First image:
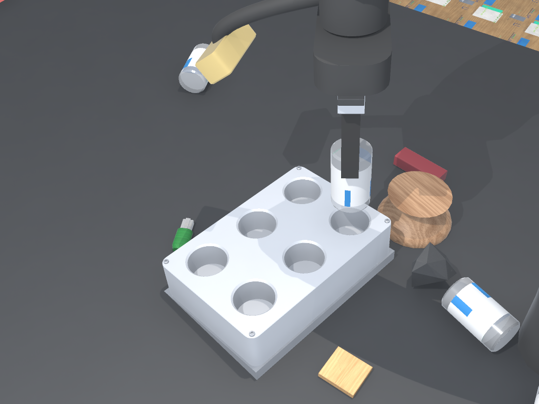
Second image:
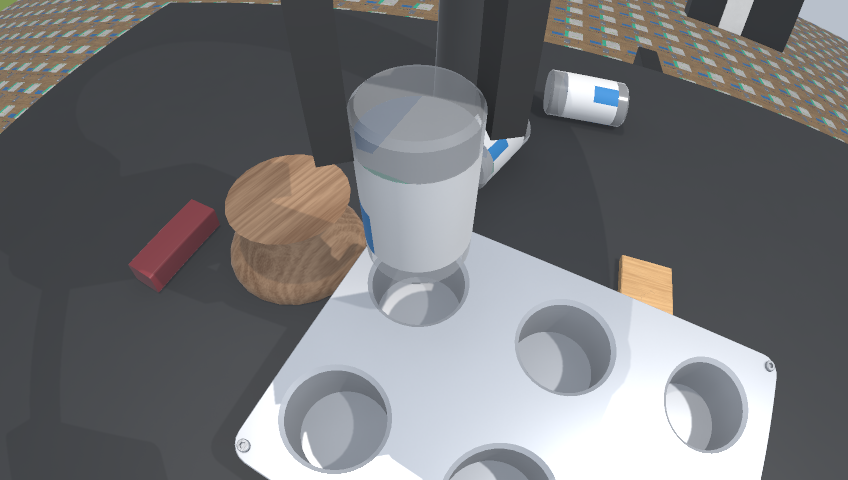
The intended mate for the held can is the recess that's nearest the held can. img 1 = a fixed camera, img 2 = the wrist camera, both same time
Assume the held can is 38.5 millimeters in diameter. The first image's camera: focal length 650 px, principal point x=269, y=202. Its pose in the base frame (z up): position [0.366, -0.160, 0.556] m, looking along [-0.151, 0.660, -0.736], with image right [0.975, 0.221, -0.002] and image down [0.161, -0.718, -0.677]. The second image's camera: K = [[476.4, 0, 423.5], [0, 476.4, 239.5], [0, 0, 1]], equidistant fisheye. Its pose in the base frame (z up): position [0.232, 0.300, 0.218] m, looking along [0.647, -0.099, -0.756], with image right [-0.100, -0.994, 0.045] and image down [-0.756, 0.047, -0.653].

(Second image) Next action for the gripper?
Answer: It's lined up and straight, so push it straight in.
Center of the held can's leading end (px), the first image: x=350, y=200
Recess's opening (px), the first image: x=349, y=219
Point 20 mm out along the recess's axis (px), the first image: x=350, y=205
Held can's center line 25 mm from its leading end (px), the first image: x=350, y=181
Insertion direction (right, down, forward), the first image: [0.07, 0.72, 0.69]
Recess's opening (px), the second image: x=418, y=280
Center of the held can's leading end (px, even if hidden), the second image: x=418, y=243
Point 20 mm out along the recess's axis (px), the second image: x=418, y=254
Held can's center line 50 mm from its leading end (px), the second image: x=417, y=144
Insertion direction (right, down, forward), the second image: [0.00, 0.59, 0.81]
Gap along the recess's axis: 27.5 mm
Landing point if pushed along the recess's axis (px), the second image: x=419, y=280
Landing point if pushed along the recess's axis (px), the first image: x=349, y=220
